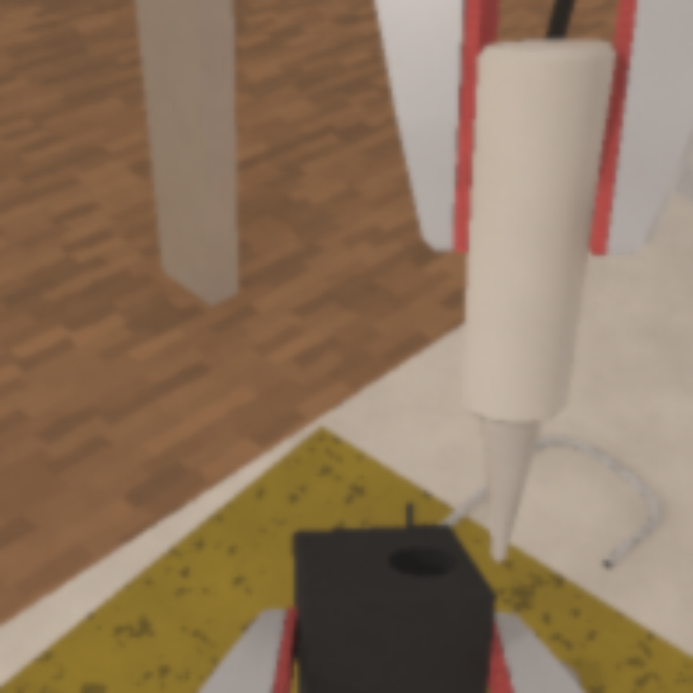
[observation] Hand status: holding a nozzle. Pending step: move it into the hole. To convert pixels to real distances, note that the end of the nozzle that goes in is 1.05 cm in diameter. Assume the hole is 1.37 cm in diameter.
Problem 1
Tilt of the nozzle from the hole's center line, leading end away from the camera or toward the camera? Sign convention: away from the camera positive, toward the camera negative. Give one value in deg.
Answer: 12
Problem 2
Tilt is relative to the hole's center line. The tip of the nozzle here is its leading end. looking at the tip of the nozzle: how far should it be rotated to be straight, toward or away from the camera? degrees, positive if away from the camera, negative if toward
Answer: -12°
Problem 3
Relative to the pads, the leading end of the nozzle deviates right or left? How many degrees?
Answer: Left, 4 degrees
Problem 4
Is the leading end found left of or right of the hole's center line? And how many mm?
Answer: Right, 13.8 mm
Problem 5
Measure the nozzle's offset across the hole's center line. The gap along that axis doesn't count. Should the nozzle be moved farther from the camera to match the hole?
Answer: Yes
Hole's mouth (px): (423, 561)
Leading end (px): (498, 557)
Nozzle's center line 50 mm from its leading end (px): (525, 268)
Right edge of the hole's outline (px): (459, 563)
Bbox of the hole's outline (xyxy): [387, 547, 458, 576]
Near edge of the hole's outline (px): (420, 576)
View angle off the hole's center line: 67 degrees
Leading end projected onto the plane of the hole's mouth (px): (496, 580)
